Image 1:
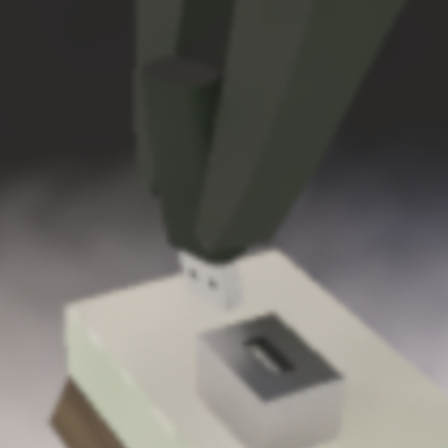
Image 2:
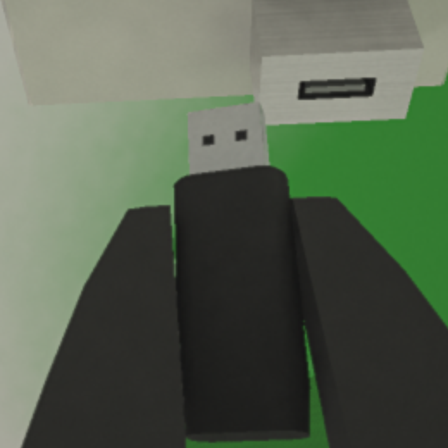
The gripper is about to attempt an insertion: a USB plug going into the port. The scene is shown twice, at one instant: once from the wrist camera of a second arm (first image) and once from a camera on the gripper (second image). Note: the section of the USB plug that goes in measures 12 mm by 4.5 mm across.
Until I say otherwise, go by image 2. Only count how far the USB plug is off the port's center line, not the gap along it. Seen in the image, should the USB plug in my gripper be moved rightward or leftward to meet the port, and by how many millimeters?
Rightward, 18 mm
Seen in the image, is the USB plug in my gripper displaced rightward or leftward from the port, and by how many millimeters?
Leftward, 18 mm
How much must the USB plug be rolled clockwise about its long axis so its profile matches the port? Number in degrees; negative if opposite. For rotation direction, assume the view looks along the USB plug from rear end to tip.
14
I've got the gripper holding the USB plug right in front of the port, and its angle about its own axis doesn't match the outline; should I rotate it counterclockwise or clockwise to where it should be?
Rotate it 14° clockwise.
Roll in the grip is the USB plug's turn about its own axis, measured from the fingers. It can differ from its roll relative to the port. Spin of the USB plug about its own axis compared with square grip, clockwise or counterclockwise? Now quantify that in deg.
Counterclockwise, 15°
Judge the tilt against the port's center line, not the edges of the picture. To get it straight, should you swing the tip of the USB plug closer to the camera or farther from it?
farther
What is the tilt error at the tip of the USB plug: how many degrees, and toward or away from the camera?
10° toward the camera
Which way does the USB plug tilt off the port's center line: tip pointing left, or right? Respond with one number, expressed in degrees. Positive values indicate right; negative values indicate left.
3
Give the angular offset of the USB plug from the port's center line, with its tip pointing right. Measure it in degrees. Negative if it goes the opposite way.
3
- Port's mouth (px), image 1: [269, 355]
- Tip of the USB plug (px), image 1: [215, 297]
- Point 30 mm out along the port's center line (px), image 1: [278, 210]
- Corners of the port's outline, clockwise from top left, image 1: [240, 342], [263, 335], [298, 368], [275, 375]
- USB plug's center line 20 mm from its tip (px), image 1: [201, 210]
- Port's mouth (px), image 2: [336, 88]
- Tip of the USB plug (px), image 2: [225, 112]
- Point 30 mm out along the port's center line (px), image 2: [374, 253]
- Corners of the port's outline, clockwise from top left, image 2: [299, 81], [377, 77], [372, 96], [297, 100]
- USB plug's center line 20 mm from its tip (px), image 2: [233, 229]
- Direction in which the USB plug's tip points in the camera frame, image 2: [0.01, -0.84, 0.55]
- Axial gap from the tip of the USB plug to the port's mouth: 3 mm
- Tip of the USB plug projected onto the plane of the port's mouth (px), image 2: [224, 99]
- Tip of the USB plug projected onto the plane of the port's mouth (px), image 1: [215, 310]
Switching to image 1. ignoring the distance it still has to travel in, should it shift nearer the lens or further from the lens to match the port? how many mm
nearer the lens, 15 mm
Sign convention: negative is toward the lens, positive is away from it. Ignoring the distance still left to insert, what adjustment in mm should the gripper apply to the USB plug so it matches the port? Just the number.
-15
